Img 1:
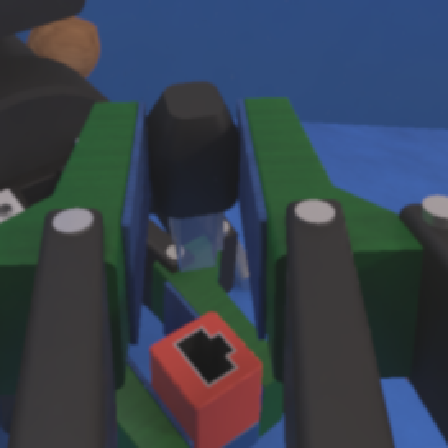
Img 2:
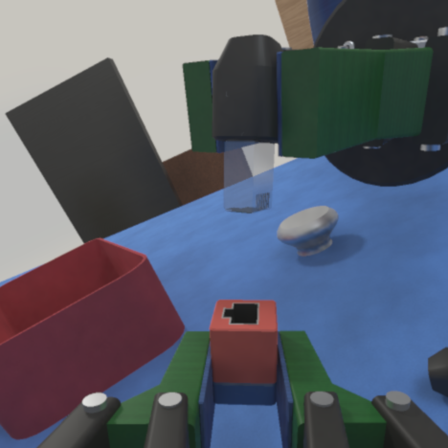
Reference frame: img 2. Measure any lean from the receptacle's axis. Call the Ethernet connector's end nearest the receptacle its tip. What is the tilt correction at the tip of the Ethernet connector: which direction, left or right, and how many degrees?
Right, 2.5°

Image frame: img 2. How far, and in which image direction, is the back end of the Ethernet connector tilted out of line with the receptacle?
2.5° to the right

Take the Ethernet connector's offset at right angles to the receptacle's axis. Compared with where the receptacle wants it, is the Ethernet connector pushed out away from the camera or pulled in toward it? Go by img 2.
Pulled in

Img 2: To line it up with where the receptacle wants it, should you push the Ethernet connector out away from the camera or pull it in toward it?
Push out

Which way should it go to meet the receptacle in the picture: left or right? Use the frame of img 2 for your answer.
Left

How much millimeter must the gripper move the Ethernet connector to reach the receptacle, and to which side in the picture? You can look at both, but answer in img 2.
1.4 mm to the left

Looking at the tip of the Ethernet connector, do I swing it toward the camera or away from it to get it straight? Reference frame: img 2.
Away

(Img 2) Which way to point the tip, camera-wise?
Away from the camera.

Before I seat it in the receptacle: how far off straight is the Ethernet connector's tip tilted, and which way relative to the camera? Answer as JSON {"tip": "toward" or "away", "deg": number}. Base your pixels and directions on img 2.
{"tip": "toward", "deg": 5.0}
